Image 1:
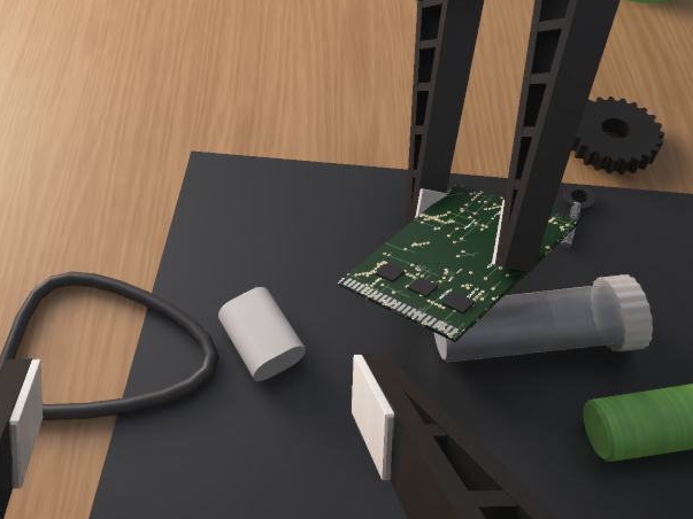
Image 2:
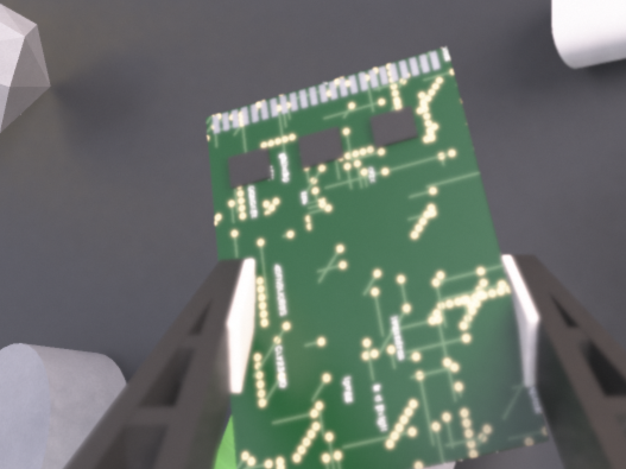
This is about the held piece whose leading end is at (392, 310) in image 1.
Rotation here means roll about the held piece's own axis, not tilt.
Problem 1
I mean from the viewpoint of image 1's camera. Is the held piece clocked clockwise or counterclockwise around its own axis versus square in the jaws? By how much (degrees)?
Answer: 17.3 deg clockwise
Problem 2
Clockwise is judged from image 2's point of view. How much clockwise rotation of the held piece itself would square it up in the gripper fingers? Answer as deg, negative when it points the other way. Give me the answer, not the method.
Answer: 17.3
